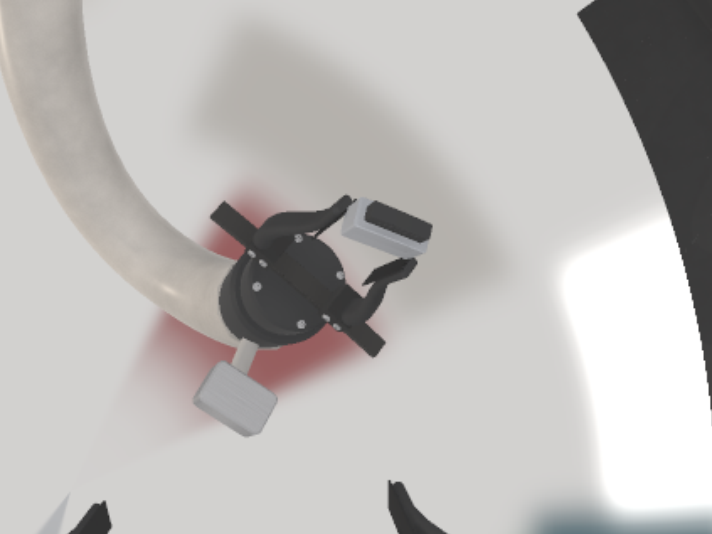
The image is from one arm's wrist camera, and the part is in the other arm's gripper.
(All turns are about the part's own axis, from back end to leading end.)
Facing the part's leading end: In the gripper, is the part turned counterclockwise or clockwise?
counterclockwise

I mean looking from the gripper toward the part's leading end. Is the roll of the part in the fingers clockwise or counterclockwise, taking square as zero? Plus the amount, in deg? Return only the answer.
24.5 deg clockwise

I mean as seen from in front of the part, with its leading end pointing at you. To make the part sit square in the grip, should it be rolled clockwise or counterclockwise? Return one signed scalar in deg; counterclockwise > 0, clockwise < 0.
-24.5
